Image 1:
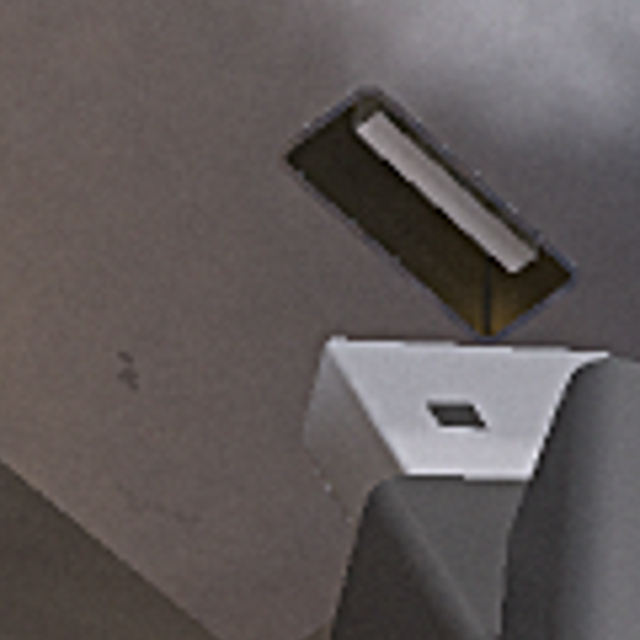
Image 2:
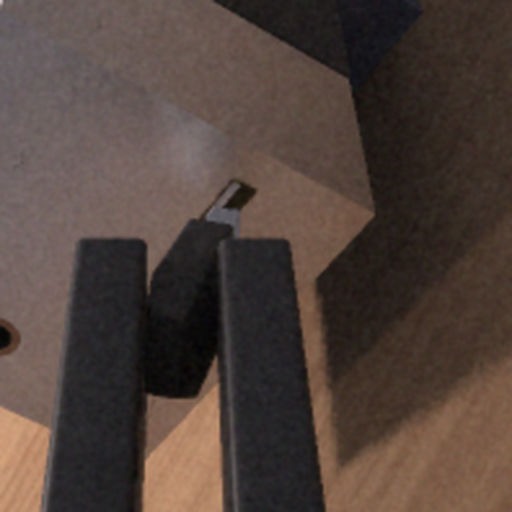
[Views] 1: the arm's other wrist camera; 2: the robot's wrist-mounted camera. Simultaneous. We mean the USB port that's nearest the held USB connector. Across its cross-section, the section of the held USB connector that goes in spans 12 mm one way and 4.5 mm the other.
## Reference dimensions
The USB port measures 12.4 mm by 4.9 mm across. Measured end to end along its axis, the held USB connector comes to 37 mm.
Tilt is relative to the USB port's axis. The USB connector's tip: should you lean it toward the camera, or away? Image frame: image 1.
toward

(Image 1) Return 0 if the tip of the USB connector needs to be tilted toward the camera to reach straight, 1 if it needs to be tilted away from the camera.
0

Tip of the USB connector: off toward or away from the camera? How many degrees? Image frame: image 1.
Away, 8°

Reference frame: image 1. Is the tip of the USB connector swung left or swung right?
It's swung left.

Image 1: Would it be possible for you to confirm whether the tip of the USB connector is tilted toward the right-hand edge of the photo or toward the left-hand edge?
It is tilted toward the left-hand edge.

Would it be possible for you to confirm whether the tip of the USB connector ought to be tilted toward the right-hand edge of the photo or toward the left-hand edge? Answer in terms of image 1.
It ought to be tilted toward the right-hand edge.

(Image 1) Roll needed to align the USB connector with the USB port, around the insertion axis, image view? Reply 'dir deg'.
cw 32

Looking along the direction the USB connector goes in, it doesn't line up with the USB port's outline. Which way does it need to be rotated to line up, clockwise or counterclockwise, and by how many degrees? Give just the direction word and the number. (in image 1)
clockwise 32

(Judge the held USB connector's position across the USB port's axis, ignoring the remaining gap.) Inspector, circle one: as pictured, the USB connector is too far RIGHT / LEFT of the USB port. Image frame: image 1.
Right

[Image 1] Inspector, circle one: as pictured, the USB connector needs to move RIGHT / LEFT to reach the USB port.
Left

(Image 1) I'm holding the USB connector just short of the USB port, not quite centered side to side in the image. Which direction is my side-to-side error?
Rightward.
